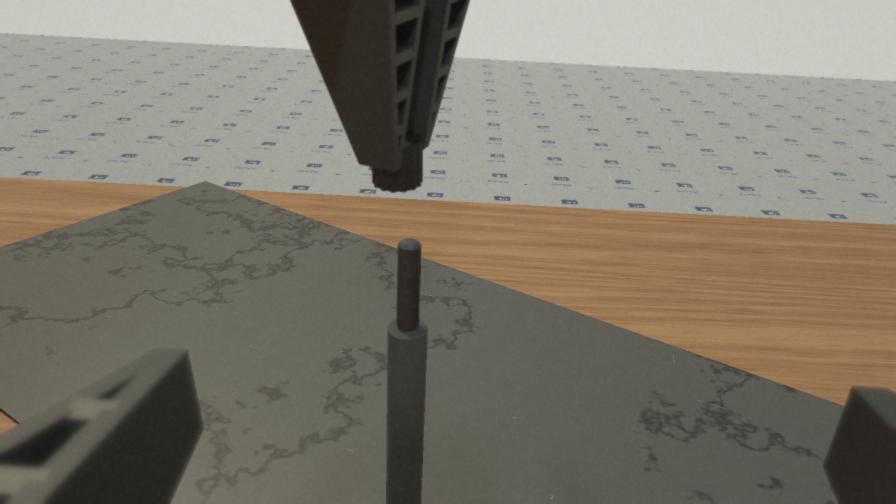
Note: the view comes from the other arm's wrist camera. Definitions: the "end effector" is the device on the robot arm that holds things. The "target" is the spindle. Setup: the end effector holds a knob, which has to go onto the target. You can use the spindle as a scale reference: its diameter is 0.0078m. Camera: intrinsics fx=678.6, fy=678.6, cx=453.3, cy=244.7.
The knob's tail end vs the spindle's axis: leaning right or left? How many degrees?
2 degrees left
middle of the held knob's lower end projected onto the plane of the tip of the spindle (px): (396, 239)
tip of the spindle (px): (409, 241)
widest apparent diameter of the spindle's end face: 18 px
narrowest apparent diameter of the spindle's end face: 8 px
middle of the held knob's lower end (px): (397, 182)
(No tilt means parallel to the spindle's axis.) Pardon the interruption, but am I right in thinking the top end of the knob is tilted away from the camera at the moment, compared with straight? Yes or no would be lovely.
No
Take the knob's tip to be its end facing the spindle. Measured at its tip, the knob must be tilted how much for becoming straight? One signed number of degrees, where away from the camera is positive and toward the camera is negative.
-4°
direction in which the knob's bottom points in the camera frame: [-0.02, 0.87, 0.49]
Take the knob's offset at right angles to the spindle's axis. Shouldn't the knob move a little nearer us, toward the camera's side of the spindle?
Yes
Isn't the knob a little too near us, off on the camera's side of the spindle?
No
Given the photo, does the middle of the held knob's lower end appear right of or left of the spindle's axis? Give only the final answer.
left
